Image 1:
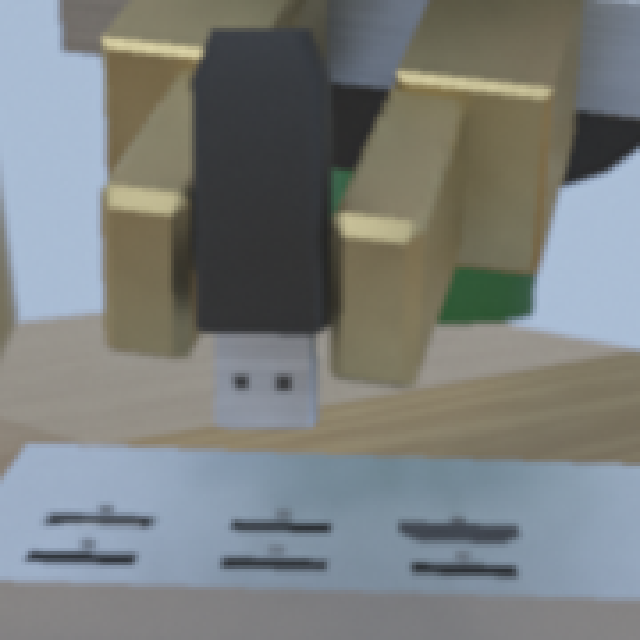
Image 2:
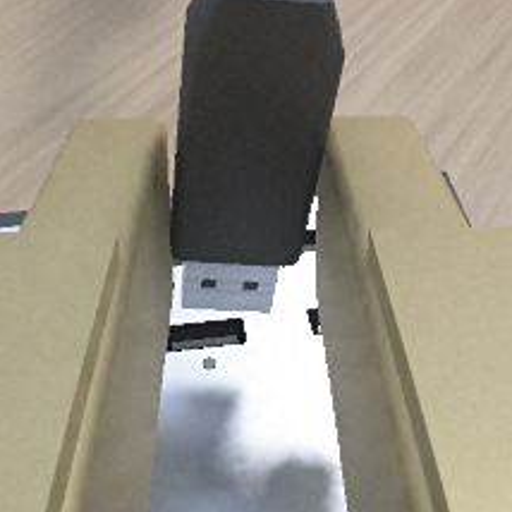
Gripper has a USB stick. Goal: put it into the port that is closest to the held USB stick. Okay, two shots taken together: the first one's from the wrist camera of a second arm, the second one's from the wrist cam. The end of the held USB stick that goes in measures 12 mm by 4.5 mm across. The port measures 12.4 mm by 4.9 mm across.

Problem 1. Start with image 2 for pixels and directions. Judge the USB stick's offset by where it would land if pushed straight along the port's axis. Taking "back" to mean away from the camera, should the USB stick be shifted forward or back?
back

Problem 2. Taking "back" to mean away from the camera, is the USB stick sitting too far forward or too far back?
too far forward

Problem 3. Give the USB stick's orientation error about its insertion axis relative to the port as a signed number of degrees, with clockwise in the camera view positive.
9°

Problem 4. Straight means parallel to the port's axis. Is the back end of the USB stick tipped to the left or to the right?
right

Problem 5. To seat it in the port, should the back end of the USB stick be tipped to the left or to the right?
left

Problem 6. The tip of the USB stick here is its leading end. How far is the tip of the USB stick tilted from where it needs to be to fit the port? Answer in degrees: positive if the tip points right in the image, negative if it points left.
-3°

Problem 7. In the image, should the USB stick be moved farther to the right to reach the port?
No
